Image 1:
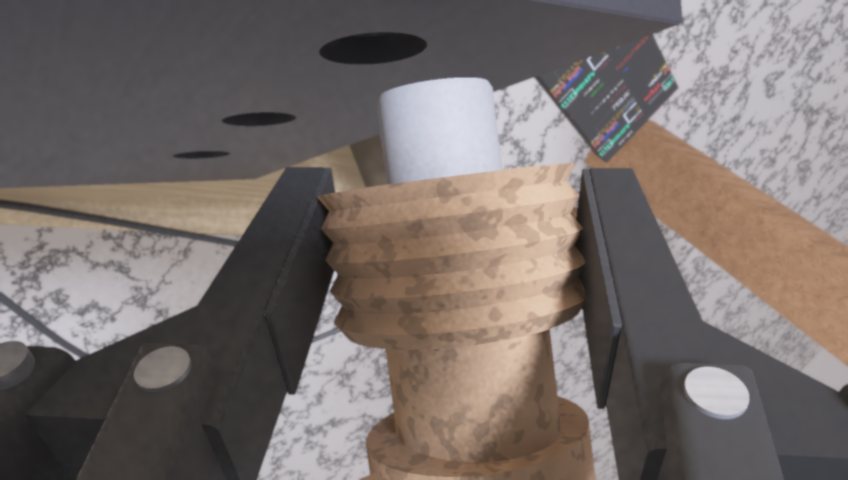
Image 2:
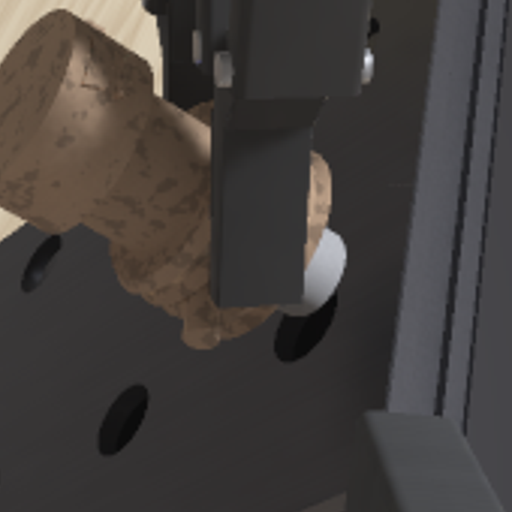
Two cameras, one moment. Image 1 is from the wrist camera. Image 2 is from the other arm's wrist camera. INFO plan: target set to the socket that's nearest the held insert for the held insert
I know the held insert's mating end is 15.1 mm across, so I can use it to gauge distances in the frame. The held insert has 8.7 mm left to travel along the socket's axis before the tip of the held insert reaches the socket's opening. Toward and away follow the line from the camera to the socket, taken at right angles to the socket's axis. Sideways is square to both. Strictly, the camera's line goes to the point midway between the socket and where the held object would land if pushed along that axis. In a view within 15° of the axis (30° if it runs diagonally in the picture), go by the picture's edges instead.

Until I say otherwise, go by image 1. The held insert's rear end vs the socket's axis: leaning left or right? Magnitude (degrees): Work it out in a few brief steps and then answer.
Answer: Leading end at (433, 90)
50 mm back along its center line: (480, 464)
If it were straight, that would be at (468, 473)
The difference has a component of 13.7 px right
At about 7.55 px/mm, that's 13.7 / 7.55 = 1.8 mm
Its rear end leans asin(1.8 / 50) = 2° that way, so its leading end points left
So: 2 deg right
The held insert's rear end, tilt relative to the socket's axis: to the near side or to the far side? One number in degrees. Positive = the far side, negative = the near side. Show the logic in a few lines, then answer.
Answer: Leading end at (433, 90)
50 mm back along its center line: (480, 464)
If it were straight, that would be at (468, 473)
The difference has a component of 6.7 px to the far side
At about 3.04 px/mm, that's 6.7 / 3.04 = 2.2 mm
Its rear end leans asin(2.2 / 50) = 3° that way, so its leading end points to the near side
So: 3
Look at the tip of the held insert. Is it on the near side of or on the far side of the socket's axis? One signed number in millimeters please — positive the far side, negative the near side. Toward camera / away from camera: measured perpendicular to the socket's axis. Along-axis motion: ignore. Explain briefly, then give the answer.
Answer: Image 1: leading end at (433, 90), socket at (373, 49)
Image 2: leading end at (315, 276), socket at (305, 322)
Let g be the gap along the axis, d the offset away from image 1's camera, and s the offset to the right in image 1
s ≈ 7.7 mm
In image 1 it looks 5.6 mm out along the axis: 0.96 g + 0.28 d - 0.01 s = 5.6
In image 2 it looks -7.1 mm across the axis (down is positive): 0.96 d + 0.27 s = -7.1
Solving: g = 8.7 mm, d = -9.6 mm
So: -9.6
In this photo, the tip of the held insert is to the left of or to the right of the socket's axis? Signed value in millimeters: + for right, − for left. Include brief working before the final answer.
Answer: Leading end at (433, 90), socket at (373, 49)
Gap along the axis ≈ 8.7 mm
Pushed straight in, it lands at (427, 23)
Its miss has a component of 56.0 px right
Scale that way ≈ 7.29 px/mm
Offset = 56.0 / 7.29 = 7.7 mm
So: 7.7
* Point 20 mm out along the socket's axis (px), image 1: (386, 187)
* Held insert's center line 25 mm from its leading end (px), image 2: (195, 205)
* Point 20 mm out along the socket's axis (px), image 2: (216, 264)
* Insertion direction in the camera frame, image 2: [0.76, 0.45, 0.48]
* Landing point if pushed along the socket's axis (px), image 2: (354, 302)
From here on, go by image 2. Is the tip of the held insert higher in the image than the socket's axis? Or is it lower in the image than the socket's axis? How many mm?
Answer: 7.3 mm higher
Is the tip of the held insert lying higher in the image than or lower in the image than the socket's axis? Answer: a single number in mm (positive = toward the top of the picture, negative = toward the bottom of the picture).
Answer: 7.3
